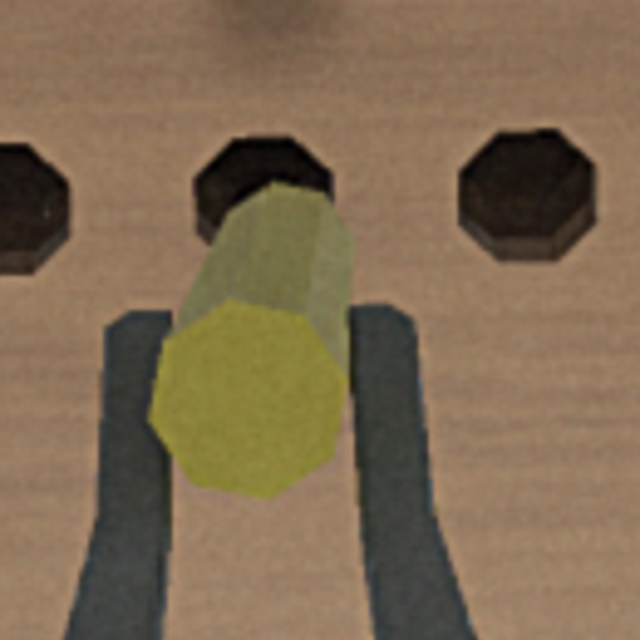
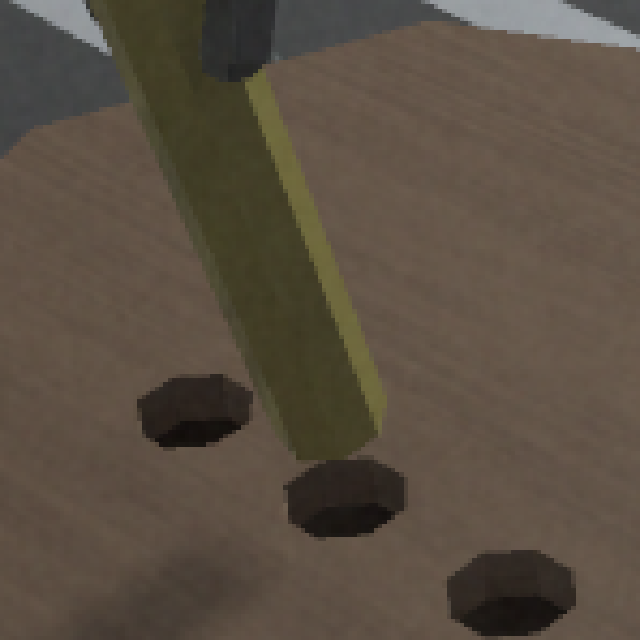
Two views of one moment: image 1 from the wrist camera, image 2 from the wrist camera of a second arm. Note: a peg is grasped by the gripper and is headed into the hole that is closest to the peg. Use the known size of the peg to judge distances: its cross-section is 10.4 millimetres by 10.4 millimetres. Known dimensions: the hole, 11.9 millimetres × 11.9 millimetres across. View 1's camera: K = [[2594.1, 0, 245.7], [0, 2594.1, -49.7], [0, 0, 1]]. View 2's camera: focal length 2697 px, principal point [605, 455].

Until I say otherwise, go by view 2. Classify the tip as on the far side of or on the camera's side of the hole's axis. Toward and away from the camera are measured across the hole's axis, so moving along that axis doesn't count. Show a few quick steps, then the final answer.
View 2: tip at [331, 418], hole at [344, 497]
View 1: tip at [286, 250], hole at [264, 203]
Let g be the gap along the axis, d the offset away from view 2's camera, and s the offset to the right in view 2
s ≈ -0.2 mm
In view 2 it looks 7.7 mm out along the axis: 0.78 g + 0.62 d = 7.7
In view 1 it looks 1.7 mm across the axis (right is positive): 0.78 d - 0.63 s = 1.7
Solving: g = 8.3 mm, d = 2.0 mm
So: far side
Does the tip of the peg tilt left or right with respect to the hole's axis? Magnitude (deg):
9° right
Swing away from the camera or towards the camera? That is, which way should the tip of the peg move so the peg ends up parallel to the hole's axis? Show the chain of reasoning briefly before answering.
If it were straight, the peg would be seen about 53° from end-on
It's seen about 43° from end-on
Its tail end leans 53 - 43 = 10° towards the camera, so its tip points away from the camera
So: towards
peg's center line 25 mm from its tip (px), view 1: [275, 292]
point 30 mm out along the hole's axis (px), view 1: [269, 343]
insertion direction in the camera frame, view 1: [0.00, -0.25, 0.97]
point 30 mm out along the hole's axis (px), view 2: [308, 239]
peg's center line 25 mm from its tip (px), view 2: [259, 239]
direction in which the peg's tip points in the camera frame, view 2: [0.18, 0.62, 0.76]
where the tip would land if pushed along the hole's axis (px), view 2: [340, 484]
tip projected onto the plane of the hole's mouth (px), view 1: [284, 215]
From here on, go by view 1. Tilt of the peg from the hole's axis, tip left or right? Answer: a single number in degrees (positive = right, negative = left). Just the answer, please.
+2
